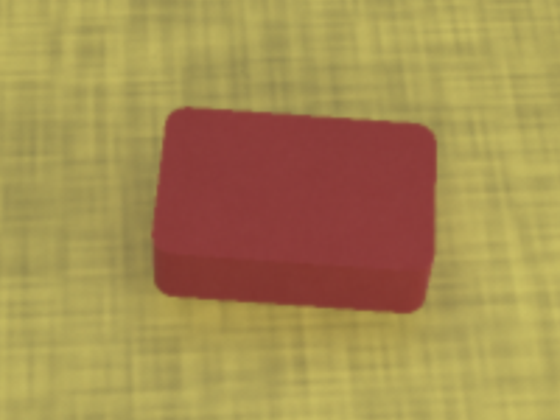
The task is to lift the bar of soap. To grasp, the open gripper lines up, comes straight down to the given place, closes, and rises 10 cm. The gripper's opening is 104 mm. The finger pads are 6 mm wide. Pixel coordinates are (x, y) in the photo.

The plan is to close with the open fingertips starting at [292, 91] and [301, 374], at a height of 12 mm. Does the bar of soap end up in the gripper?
Yes
